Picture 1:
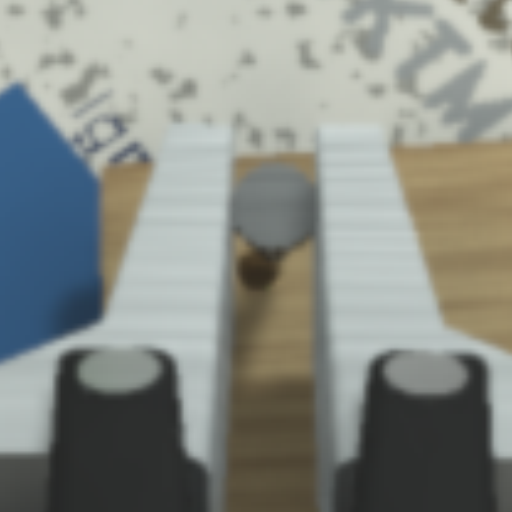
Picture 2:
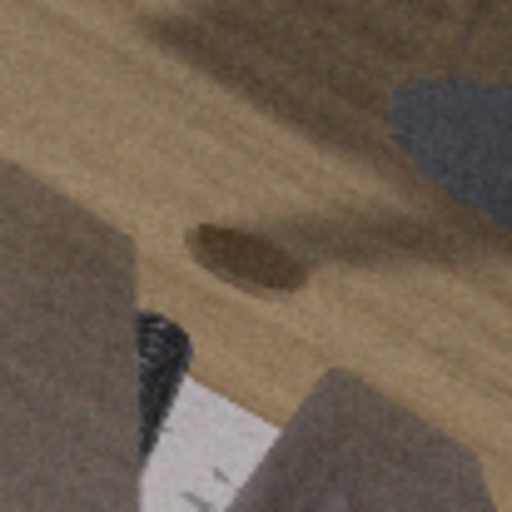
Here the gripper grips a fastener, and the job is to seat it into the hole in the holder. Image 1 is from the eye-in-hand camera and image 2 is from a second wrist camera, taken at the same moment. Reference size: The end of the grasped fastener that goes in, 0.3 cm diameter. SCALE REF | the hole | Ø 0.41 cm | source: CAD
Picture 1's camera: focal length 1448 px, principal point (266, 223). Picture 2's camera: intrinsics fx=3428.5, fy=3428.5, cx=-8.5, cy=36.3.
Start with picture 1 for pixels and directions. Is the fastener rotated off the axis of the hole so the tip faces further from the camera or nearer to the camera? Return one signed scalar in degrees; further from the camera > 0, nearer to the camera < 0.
13

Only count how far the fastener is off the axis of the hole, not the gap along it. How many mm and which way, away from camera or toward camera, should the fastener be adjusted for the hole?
0.7 mm toward the camera.

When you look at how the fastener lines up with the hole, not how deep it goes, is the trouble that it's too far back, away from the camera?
Yes
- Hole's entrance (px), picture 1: (257, 269)
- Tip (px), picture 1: (274, 246)
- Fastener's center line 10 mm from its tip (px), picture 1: (275, 222)
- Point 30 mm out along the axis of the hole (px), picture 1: (251, 105)
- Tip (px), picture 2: (153, 335)
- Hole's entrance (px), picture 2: (248, 265)
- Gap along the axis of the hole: 3.5 mm
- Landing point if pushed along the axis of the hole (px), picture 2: (198, 245)
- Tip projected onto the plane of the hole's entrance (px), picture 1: (274, 262)
